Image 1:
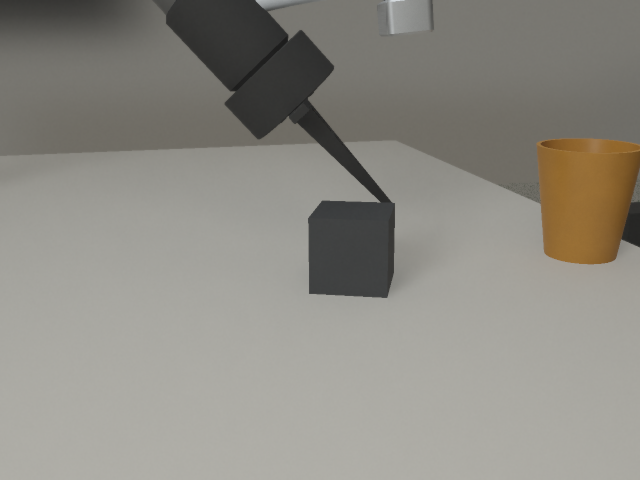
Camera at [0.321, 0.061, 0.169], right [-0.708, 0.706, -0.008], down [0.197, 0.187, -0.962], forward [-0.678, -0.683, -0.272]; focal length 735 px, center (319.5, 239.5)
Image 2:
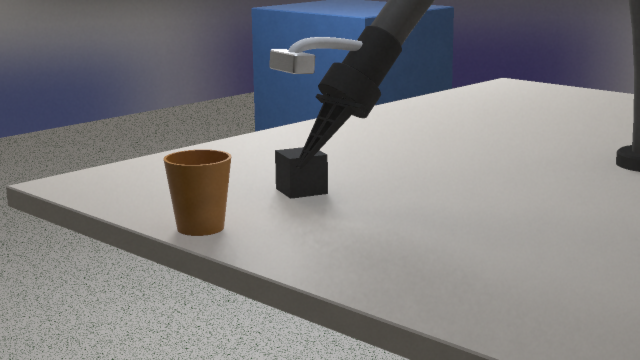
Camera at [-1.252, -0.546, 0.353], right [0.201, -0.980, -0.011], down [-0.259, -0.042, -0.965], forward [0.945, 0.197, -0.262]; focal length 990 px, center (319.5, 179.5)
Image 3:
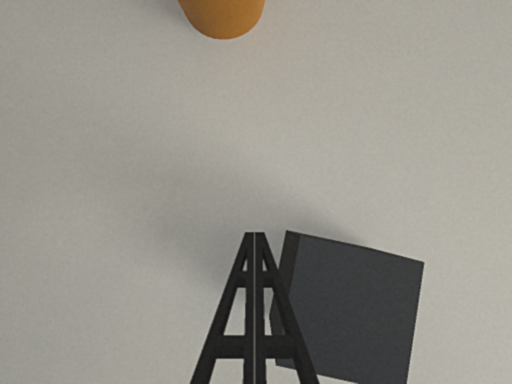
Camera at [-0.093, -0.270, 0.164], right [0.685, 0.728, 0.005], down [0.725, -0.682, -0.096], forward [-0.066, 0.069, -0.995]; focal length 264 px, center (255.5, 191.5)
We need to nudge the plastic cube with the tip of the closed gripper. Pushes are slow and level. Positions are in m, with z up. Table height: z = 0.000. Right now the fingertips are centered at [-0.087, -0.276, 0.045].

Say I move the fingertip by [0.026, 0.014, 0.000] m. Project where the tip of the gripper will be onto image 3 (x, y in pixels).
[317, 256]

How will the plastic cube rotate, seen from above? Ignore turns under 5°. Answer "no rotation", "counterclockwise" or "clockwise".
clockwise
